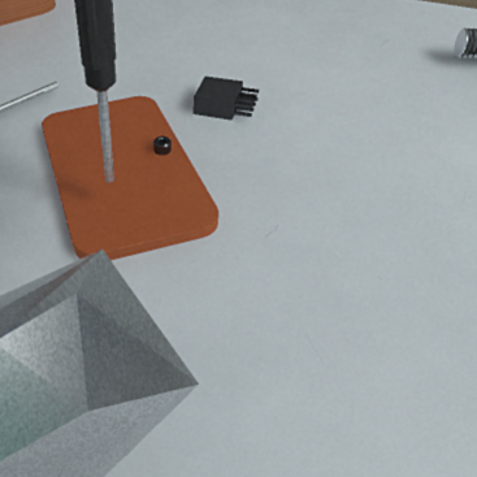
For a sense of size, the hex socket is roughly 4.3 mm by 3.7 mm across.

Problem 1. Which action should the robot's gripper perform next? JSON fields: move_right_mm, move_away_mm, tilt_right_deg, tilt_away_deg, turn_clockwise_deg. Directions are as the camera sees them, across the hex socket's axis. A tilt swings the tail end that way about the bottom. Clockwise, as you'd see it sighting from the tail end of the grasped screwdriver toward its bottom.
{"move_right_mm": 23.9, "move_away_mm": 35.3, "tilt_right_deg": -1, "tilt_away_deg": -1, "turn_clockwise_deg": 0}
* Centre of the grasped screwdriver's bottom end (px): (109, 180)
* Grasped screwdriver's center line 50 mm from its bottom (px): (99, 67)
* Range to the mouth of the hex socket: 24.1 cm
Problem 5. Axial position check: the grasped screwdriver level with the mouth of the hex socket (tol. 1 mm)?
No
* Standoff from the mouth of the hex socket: 8.0 mm
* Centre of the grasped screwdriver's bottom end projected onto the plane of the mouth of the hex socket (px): (111, 194)
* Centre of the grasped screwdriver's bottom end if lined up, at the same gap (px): (162, 126)
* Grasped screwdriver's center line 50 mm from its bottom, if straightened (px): (97, 69)
